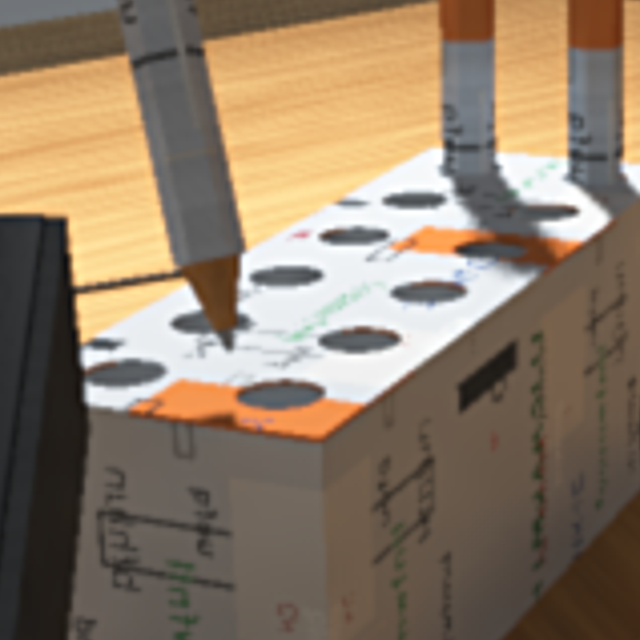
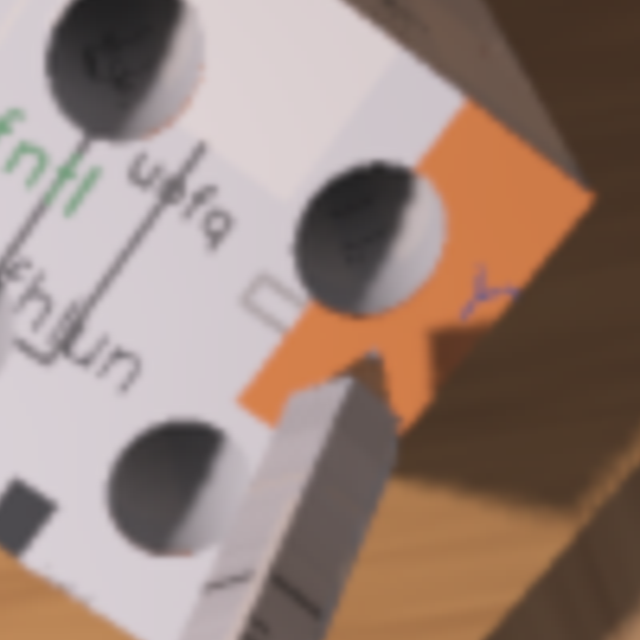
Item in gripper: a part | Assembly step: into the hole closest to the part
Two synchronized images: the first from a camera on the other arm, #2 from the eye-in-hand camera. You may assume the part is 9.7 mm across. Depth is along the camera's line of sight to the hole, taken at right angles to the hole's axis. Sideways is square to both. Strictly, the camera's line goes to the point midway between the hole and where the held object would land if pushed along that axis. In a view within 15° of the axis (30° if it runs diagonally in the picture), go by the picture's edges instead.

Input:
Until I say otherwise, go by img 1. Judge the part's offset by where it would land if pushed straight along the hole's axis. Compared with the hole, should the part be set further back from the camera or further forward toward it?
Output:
Further back

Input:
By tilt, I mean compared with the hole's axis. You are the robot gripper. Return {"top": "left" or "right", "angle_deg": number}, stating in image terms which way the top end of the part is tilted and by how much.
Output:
{"top": "left", "angle_deg": 9}

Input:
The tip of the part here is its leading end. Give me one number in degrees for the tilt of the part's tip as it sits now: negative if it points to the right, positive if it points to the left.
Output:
-9°

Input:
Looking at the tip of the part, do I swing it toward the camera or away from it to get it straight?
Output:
Away

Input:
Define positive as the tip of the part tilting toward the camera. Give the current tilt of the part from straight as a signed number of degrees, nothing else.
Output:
19

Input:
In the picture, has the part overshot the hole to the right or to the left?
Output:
It has overshot to the left.
